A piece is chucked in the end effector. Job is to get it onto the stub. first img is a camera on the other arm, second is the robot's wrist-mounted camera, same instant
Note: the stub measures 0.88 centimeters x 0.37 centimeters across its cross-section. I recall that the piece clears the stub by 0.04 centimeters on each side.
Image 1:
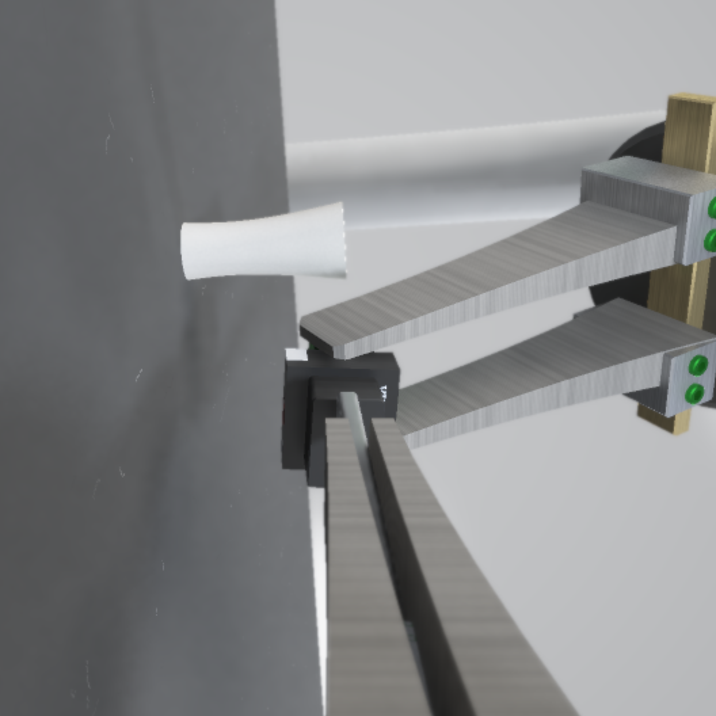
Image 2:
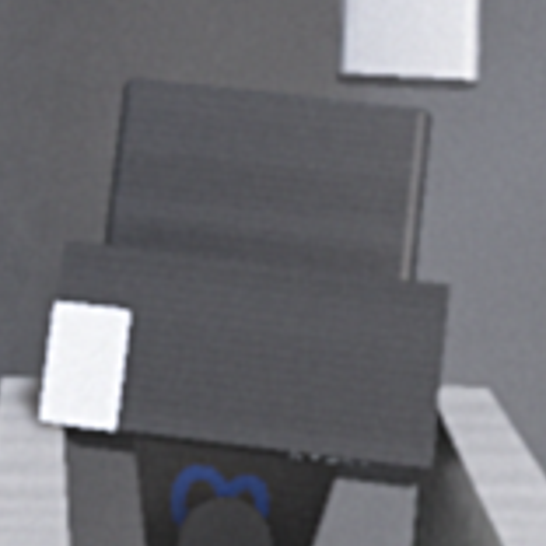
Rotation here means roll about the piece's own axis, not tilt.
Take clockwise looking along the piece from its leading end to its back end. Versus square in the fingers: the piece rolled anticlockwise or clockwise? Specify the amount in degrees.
7° clockwise
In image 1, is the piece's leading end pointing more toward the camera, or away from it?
Toward
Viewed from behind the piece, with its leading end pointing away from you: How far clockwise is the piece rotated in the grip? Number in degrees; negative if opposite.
-7
